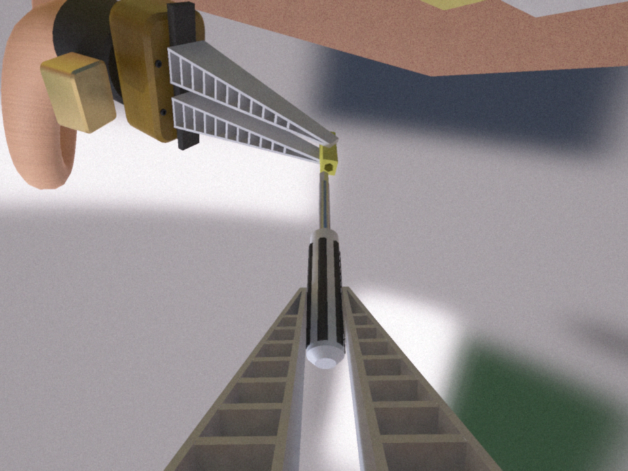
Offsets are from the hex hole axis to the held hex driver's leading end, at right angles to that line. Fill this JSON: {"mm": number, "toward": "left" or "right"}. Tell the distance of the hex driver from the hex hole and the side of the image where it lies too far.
{"mm": 3.1, "toward": "left"}
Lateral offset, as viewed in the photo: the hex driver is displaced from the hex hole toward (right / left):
Left
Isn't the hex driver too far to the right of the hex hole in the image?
No
